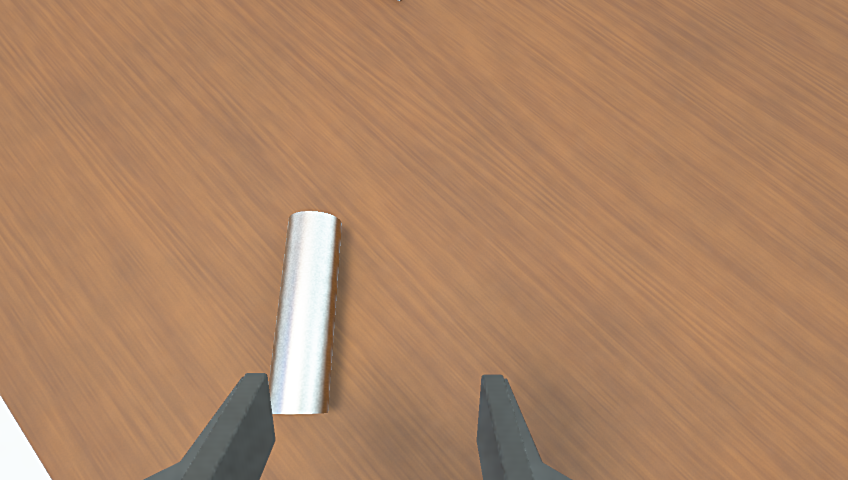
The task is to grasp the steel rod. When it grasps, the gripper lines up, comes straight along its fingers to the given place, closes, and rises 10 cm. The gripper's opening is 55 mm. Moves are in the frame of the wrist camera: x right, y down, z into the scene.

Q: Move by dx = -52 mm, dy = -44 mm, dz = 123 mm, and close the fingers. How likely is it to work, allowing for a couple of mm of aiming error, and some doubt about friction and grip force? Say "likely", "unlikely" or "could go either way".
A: unlikely

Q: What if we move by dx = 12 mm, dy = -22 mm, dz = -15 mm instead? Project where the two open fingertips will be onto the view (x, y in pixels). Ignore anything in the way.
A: (302, 337) and (540, 339)

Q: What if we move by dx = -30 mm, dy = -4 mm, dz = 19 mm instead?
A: (199, 371) and (375, 372)

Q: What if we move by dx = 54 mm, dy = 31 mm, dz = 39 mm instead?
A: (463, 450) and (615, 450)

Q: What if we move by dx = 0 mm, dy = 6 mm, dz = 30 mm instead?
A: (304, 390) and (467, 391)

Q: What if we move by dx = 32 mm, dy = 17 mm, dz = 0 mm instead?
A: (391, 473) and (596, 473)

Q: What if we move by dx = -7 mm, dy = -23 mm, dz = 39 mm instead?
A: (291, 301) and (444, 302)
